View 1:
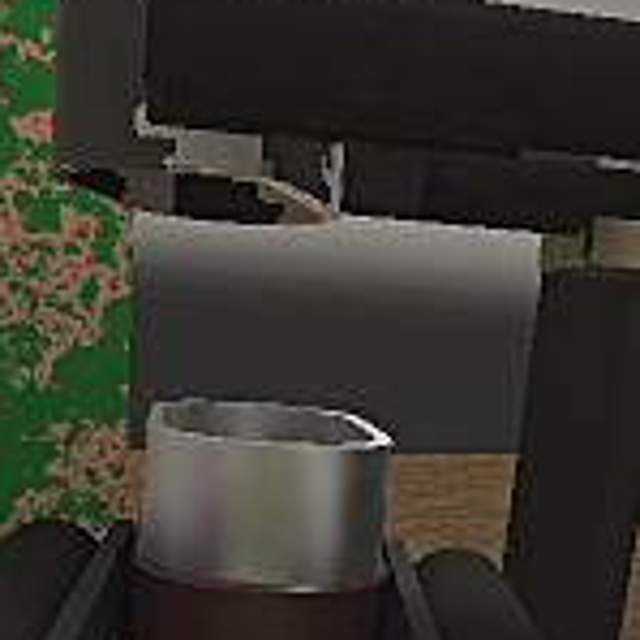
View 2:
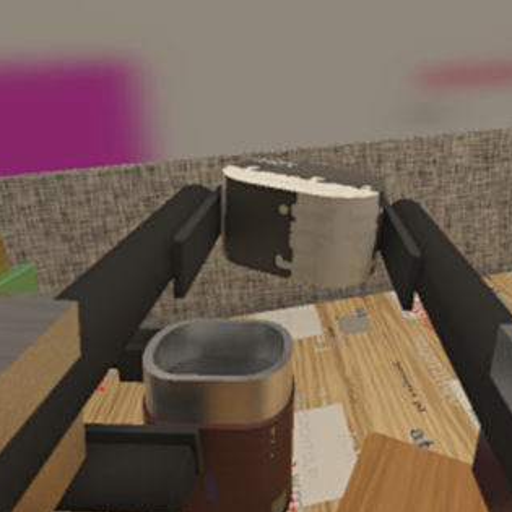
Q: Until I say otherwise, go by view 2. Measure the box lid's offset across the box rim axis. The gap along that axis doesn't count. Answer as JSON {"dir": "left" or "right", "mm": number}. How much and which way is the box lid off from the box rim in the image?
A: {"dir": "right", "mm": 21}
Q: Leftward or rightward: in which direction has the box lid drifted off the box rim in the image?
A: Rightward
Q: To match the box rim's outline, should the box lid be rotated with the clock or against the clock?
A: against
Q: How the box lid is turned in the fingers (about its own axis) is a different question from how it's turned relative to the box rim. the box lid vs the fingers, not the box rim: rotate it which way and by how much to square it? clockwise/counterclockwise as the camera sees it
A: counterclockwise, 21.7°
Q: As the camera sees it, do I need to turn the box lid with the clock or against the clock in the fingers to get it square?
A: against
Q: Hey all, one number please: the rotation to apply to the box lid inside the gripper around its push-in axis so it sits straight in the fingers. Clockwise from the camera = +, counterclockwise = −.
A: -21.7°
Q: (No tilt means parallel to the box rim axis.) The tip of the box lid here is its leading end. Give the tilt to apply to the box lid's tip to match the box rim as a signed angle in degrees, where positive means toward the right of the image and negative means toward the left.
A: +2.3°
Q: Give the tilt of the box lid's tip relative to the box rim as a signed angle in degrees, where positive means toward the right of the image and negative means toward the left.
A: -2.3°
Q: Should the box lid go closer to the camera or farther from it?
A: Closer
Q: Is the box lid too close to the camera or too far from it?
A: Too far
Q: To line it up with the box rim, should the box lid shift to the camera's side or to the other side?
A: the camera's side
